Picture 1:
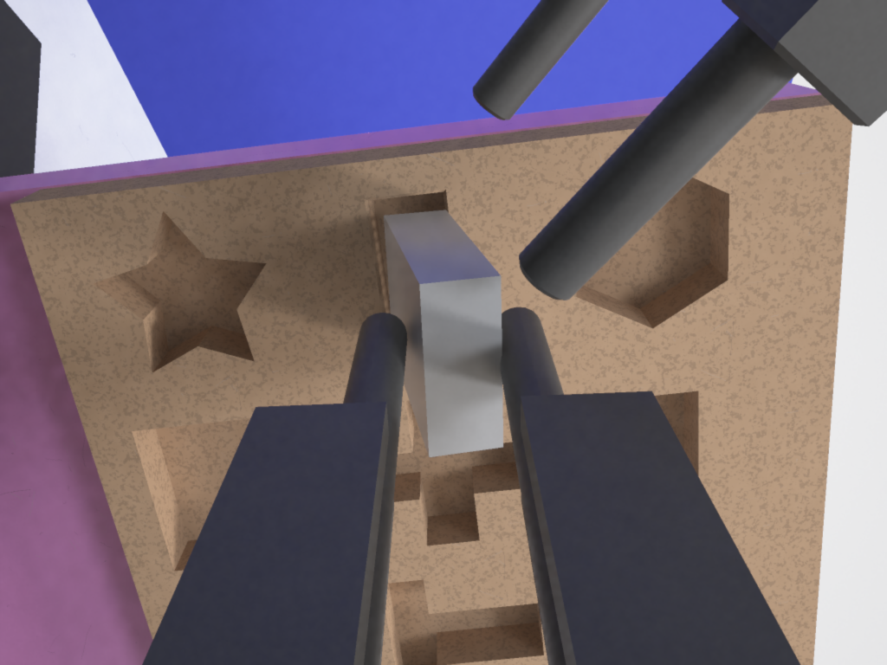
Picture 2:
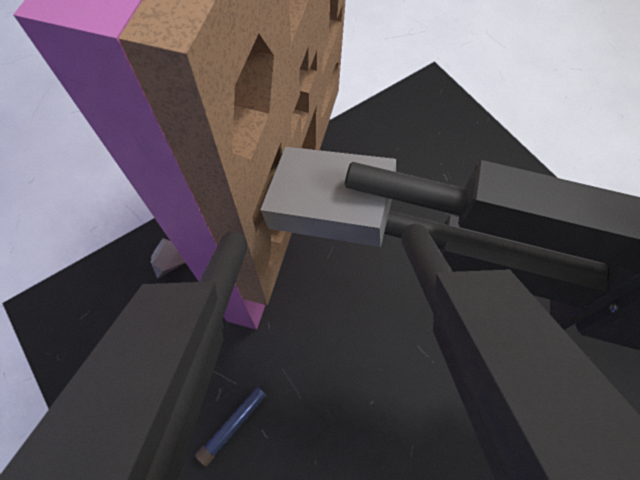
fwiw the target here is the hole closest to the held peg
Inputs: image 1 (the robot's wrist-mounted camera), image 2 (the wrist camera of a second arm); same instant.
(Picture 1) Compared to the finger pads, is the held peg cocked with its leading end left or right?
left

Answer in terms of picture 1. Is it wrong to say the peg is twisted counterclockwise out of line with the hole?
Yes

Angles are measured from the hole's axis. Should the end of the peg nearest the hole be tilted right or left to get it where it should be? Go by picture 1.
right

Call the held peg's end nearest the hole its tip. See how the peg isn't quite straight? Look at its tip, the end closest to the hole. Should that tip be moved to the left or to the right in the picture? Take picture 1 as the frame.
Right

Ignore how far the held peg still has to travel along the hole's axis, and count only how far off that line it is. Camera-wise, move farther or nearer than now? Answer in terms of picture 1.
Nearer

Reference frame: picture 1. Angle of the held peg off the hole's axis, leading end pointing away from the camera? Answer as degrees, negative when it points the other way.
1
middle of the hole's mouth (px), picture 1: (416, 273)
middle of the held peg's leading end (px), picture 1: (418, 284)
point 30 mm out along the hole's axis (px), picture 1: (412, 317)
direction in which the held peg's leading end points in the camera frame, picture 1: [-0.19, -0.37, 0.91]
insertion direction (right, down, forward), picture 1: [-0.01, -0.38, 0.92]
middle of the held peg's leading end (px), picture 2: (277, 187)
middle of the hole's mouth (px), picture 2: (269, 189)
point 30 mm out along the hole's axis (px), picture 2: (332, 204)
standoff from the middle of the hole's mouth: 3.5 mm
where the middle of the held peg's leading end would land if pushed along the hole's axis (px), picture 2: (270, 185)
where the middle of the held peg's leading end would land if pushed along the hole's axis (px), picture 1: (419, 279)
